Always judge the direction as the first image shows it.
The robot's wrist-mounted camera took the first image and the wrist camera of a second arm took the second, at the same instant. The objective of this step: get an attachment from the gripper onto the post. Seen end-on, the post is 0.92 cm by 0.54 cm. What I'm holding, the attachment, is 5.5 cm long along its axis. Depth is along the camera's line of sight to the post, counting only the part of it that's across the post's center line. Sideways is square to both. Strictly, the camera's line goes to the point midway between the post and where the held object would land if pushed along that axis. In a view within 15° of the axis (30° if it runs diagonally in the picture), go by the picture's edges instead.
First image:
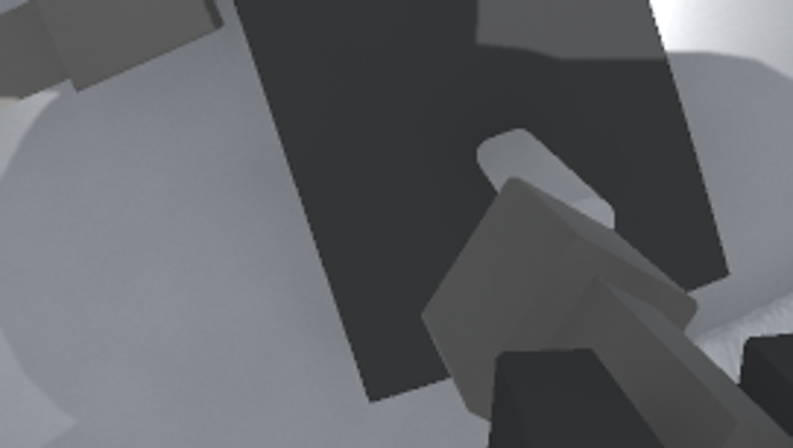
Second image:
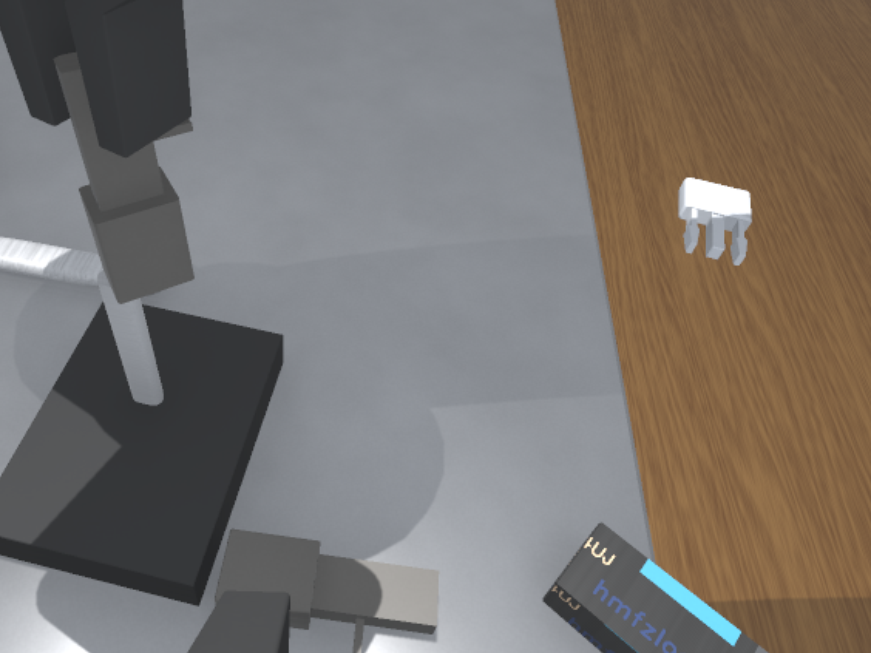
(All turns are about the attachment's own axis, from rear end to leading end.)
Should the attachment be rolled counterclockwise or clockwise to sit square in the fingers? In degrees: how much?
Counterclockwise, 29.4°
